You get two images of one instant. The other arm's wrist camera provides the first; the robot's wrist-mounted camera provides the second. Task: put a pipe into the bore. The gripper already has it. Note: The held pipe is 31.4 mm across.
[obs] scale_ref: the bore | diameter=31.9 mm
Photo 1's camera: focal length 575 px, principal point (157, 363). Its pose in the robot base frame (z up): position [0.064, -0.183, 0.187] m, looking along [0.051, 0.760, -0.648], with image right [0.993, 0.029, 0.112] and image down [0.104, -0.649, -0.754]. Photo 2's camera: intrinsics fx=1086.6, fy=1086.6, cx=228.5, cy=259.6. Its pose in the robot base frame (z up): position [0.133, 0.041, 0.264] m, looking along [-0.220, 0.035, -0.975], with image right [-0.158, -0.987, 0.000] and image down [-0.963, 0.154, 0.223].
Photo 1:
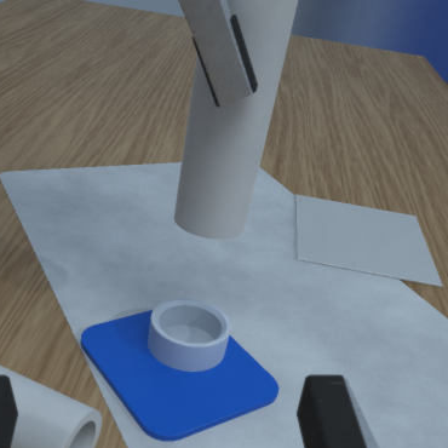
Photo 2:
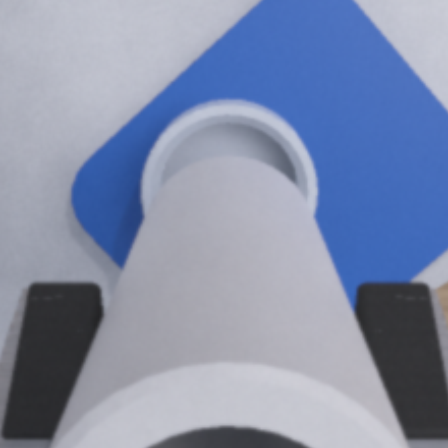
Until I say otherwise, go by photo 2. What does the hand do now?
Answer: It's lined up and straight, so slide it straight in.
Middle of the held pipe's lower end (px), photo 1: (209, 221)
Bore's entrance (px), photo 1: (191, 320)
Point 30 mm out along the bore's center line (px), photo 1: (200, 268)
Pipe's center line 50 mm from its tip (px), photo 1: (232, 100)
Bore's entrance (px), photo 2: (229, 193)
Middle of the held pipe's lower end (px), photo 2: (229, 243)
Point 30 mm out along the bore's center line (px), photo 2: (229, 218)
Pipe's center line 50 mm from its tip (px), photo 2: (229, 321)
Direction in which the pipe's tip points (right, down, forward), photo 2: [0.00, -0.22, 0.97]
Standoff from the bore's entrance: 5.39 cm
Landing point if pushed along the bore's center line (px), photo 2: (229, 193)
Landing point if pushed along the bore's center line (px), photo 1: (191, 320)
